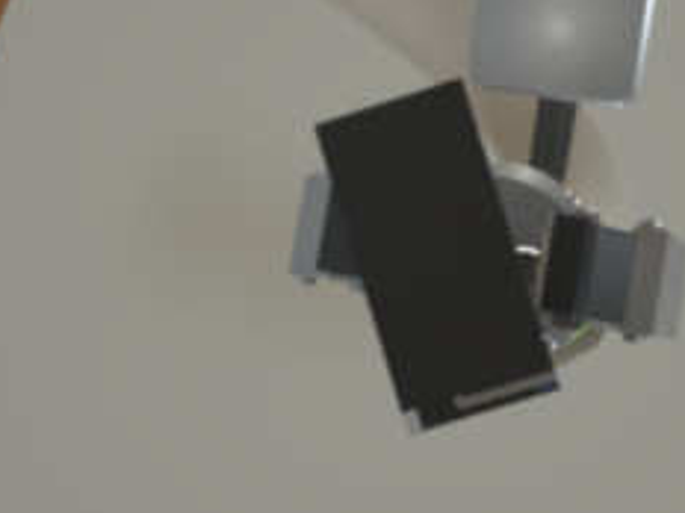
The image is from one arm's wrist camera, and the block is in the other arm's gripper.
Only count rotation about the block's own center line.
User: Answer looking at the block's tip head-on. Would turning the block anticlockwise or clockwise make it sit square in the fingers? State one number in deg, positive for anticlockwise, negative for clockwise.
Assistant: -27

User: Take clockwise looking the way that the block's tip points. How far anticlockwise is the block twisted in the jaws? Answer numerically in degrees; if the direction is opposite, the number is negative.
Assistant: -27

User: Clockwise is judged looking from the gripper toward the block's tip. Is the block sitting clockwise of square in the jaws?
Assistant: yes

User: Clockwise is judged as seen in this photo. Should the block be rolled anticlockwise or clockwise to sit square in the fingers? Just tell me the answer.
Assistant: clockwise
